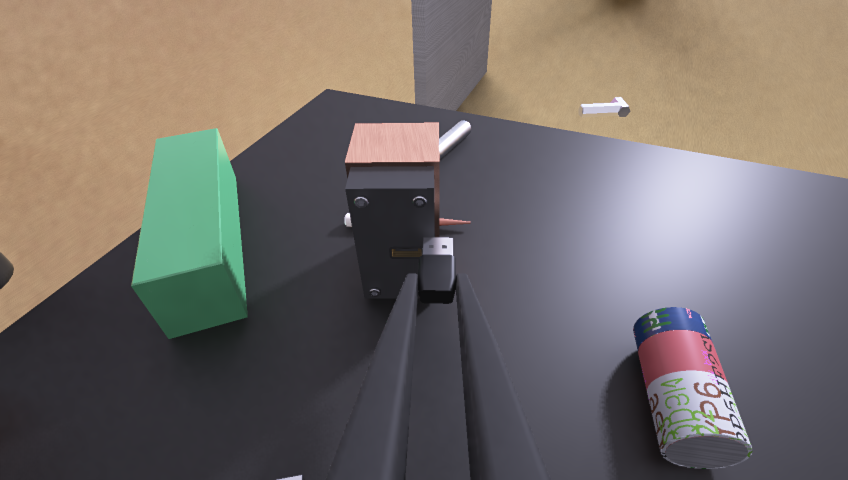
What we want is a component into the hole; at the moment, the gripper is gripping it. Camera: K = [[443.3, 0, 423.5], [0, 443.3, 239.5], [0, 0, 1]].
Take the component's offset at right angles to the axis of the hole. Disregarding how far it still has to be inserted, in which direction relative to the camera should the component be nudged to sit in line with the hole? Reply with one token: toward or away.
away

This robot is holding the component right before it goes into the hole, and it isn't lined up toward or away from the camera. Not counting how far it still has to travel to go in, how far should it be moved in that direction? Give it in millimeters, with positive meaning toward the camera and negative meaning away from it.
-8 mm

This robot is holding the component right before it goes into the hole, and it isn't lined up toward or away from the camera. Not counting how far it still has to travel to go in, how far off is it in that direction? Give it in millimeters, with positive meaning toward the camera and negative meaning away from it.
+8 mm

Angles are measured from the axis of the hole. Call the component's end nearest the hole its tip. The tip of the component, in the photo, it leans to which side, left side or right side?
right

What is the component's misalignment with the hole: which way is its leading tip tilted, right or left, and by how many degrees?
Right, 2 degrees

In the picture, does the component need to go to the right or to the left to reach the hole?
It needs to go to the left.

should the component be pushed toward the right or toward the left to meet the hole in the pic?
toward the left
